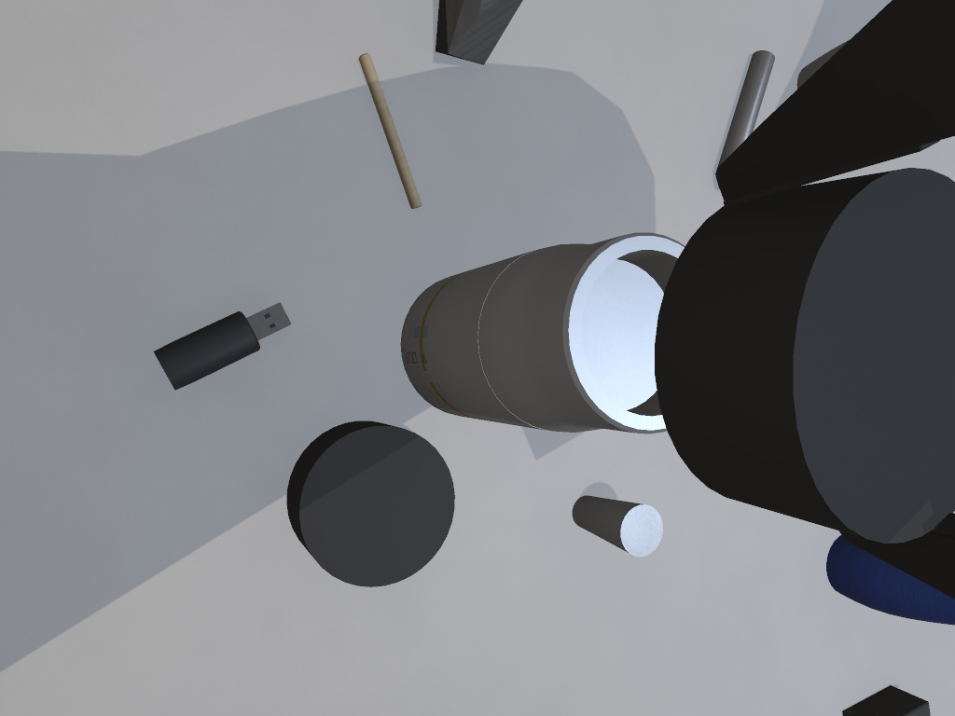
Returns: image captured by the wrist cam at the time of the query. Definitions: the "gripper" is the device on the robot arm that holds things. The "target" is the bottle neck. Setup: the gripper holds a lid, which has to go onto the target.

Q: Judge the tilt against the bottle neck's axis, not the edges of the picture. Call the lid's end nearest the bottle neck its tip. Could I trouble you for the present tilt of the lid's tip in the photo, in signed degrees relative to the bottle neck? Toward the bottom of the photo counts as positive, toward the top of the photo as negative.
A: -4°
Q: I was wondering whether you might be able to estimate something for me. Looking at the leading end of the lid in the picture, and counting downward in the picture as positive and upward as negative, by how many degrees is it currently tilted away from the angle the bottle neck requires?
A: -4°
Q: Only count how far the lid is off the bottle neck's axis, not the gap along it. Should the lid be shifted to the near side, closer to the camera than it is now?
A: No
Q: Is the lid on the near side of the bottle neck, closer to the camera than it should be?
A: Yes
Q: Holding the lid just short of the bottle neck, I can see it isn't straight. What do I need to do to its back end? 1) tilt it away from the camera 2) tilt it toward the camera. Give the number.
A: 2
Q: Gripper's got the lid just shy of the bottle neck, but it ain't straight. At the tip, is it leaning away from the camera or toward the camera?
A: Toward
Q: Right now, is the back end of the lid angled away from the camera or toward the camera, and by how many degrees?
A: Away from the camera, 5 degrees
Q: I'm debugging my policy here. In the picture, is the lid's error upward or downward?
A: Downward
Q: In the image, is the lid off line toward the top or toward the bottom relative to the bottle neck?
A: Toward the bottom
